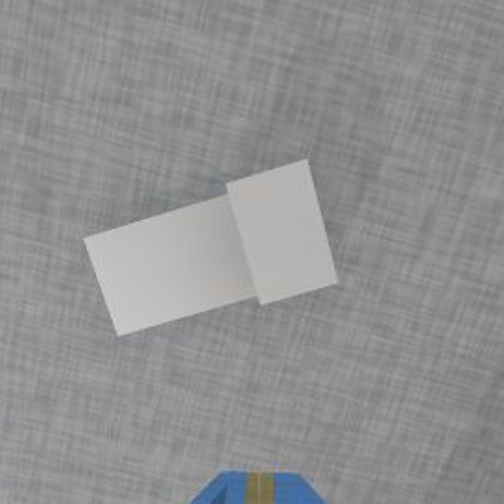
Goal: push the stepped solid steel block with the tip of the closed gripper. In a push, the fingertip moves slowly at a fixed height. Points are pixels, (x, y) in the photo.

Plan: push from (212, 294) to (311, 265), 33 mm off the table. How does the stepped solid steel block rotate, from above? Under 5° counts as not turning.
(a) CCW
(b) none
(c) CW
a

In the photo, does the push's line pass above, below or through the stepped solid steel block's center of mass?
Below it

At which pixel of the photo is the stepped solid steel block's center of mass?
(244, 245)
